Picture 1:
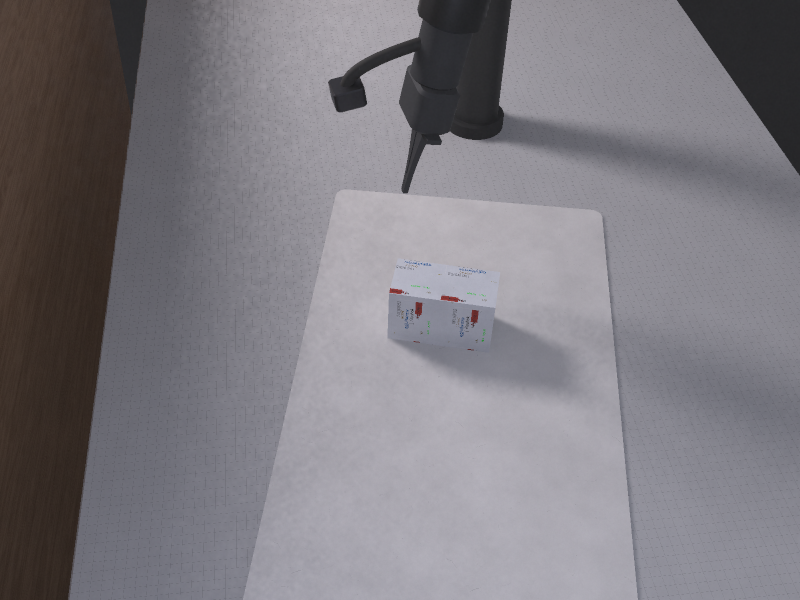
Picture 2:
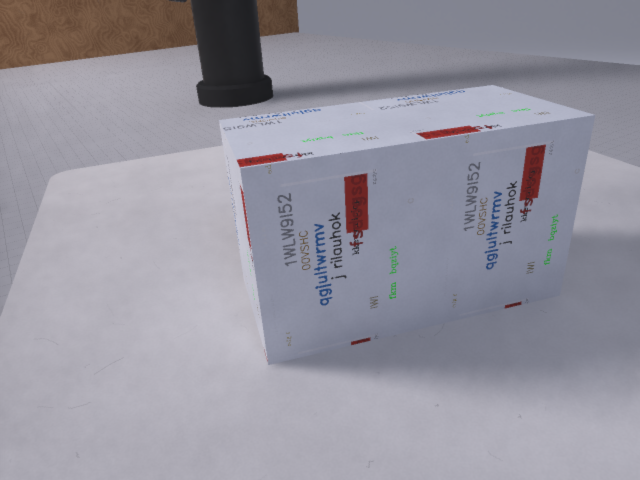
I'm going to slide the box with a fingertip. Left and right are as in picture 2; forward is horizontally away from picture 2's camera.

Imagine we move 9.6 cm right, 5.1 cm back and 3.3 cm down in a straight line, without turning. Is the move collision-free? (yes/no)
yes
